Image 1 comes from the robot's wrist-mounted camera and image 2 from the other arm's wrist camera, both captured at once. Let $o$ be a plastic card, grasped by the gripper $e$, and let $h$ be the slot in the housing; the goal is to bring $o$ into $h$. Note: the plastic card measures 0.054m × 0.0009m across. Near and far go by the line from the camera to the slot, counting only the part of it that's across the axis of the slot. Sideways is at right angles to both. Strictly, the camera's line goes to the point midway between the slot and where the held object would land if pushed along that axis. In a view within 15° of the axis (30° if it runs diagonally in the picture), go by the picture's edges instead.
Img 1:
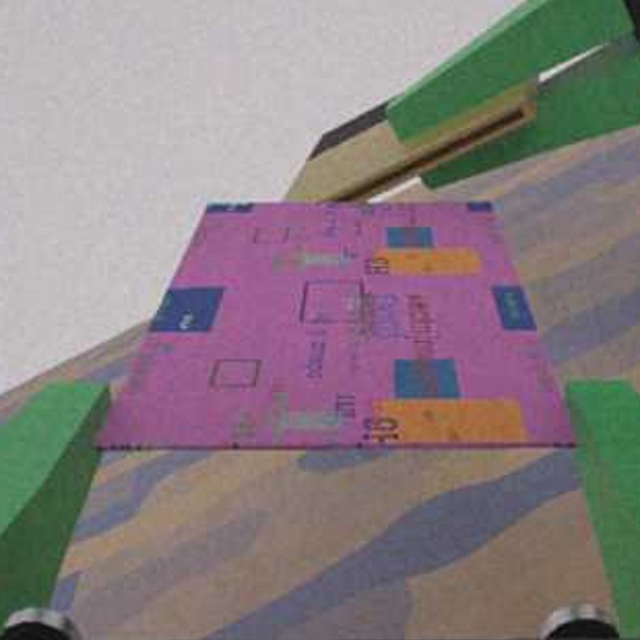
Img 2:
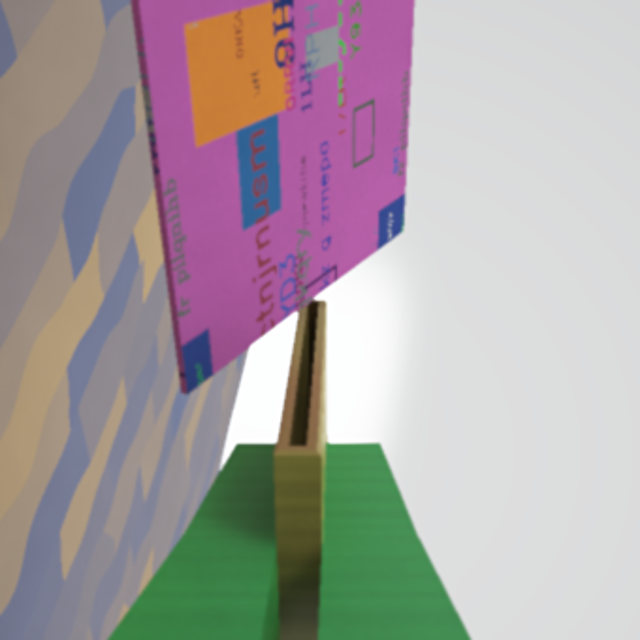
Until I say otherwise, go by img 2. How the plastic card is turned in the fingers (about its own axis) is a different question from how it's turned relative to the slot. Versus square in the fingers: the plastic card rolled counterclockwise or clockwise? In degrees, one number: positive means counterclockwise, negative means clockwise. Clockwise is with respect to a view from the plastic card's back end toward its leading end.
0

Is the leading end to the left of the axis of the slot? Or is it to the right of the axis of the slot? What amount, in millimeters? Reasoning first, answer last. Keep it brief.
Leading end at (311, 299), slot at (307, 356)
Gap along the axis ≈ 5.1 mm
Pushed straight in, it lands at (311, 336)
Its miss has a component of 4.4 px right
Scale that way ≈ 7.7 px/mm
Offset = 4.4 / 7.7 = 0.6 mm
=> 0.6 mm right

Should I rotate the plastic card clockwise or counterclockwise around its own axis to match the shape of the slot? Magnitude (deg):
30° counterclockwise

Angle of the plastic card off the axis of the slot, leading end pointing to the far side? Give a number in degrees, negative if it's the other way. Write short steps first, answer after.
If it were straight, the plastic card would be seen about 76° from end-on
It's seen about 64° from end-on
Its back end leans 76 - 64 = 12° to the near side, so its leading end points to the far side
=> 12

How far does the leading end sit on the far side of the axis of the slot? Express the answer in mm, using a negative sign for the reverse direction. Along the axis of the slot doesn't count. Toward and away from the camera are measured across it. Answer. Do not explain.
8.6

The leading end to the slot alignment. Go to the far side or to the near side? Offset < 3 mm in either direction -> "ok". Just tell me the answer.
Near side
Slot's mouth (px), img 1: (392, 176)
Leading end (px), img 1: (349, 204)
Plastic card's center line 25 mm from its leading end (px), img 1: (346, 251)
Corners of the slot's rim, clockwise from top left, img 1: (277, 228), (518, 109), (522, 118), (282, 235)
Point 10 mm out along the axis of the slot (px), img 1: (384, 197)
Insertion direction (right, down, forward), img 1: [0.17, -0.57, 0.80]
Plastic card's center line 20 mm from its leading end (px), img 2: (307, 145)
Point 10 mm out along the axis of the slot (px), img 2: (306, 277)
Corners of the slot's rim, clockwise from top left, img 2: (307, 302), (318, 302), (307, 443), (289, 443)
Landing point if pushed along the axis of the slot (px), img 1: (354, 193)

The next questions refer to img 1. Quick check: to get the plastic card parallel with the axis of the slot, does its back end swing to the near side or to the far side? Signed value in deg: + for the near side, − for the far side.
-9

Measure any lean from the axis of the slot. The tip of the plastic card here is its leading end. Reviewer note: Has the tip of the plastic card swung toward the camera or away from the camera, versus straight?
The tip has swung 9° away from the camera.

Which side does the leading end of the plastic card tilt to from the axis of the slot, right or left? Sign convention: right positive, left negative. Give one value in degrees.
-7
